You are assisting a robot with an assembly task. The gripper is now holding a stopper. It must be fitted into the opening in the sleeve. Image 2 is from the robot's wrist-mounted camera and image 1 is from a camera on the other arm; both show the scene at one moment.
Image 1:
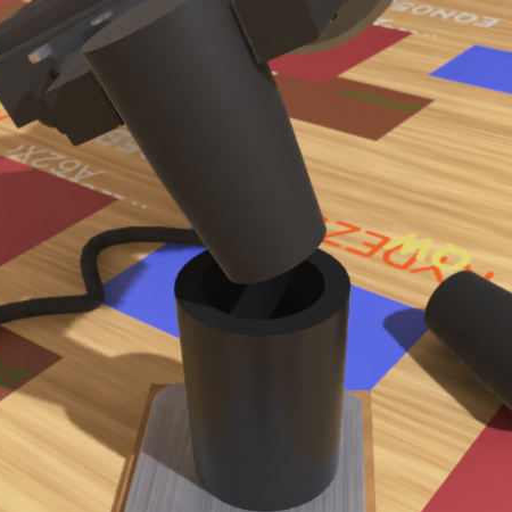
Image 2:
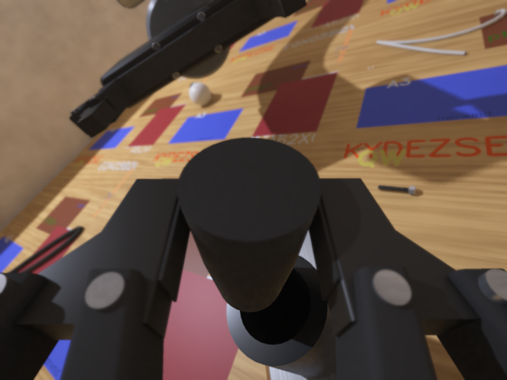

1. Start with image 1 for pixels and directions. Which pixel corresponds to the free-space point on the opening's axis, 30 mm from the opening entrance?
[258, 134]

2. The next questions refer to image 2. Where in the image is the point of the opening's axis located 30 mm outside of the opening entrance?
[229, 265]

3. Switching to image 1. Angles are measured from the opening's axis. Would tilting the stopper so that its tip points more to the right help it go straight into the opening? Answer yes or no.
no

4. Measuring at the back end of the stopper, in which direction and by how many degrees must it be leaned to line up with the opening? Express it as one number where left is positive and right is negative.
-24°

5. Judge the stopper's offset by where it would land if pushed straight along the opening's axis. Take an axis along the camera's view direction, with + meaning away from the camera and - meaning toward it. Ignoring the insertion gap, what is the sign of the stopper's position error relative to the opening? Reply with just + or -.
-

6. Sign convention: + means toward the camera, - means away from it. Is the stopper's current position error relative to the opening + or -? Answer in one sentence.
The error is +.

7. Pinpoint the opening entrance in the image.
[262, 283]

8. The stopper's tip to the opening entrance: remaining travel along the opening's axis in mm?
10.4 mm

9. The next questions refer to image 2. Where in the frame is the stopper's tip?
[249, 277]

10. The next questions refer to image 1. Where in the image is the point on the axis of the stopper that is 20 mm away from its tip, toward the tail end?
[226, 152]

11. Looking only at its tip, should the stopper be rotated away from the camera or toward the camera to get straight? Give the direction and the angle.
Away from the camera, 5°

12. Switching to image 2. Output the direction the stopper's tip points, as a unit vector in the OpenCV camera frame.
[-0.01, 0.68, 0.74]

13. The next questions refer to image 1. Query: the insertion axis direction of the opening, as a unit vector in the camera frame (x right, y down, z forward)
[0.01, 0.72, 0.69]

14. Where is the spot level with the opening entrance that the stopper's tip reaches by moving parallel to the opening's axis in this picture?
[276, 297]

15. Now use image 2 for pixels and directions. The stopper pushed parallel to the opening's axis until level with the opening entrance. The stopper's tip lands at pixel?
[262, 288]

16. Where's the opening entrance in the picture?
[273, 300]

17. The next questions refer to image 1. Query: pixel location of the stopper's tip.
[275, 250]
